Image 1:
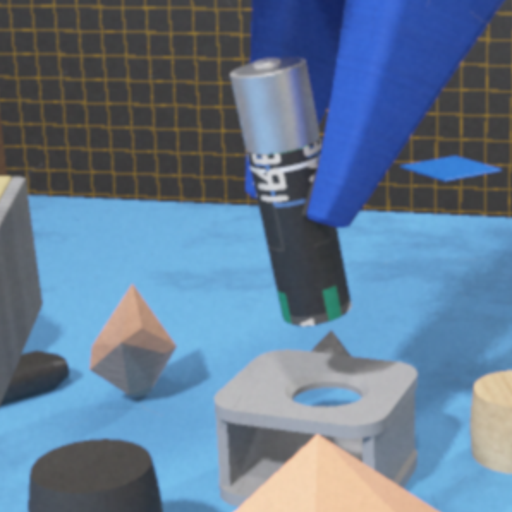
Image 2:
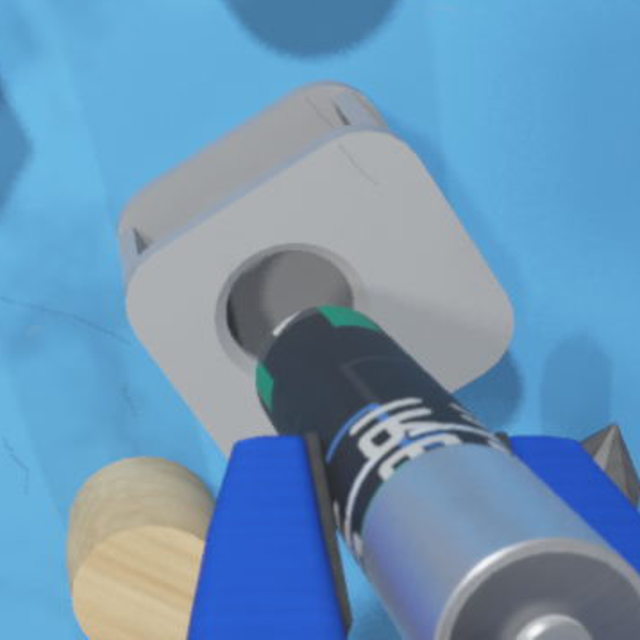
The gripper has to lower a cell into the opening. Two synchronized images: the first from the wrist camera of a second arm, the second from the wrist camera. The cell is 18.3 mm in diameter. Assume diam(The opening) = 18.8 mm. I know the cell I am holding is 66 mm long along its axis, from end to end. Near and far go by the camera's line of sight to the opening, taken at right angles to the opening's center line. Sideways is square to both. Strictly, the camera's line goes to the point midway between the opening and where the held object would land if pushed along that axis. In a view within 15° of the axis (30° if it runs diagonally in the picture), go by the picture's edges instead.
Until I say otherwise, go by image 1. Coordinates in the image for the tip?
(317, 312)

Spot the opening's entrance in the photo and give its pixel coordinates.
(327, 389)

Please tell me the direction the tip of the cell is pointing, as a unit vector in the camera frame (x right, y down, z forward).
[0.16, 0.92, 0.37]

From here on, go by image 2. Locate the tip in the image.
(325, 374)

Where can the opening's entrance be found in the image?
(292, 315)

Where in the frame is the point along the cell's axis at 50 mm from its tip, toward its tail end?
(475, 560)

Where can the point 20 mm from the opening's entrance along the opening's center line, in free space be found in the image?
(320, 382)

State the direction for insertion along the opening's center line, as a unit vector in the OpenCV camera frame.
[-0.02, -0.27, 0.96]

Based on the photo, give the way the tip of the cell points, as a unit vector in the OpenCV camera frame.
[-0.07, -0.12, 0.99]

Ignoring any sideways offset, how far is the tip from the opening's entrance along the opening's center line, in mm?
22.5 mm

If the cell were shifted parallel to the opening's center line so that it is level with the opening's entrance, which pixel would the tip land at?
(293, 300)

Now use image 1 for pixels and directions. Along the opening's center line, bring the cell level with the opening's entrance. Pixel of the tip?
(319, 391)

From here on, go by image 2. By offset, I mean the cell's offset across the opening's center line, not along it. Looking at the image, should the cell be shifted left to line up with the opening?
Yes

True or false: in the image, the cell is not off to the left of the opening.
True

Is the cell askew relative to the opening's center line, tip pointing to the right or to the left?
left

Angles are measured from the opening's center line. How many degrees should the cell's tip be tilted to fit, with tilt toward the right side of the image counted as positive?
7°

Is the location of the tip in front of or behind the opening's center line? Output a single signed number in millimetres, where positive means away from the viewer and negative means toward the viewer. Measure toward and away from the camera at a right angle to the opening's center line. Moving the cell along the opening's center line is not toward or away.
-2.1

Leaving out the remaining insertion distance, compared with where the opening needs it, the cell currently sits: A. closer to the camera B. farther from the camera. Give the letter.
A

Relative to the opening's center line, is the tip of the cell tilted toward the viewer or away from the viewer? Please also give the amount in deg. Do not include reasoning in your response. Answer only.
away, 7 degrees

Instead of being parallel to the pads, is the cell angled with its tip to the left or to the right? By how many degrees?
left, 3 degrees

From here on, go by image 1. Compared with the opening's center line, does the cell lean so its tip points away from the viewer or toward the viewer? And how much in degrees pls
away, 2 degrees
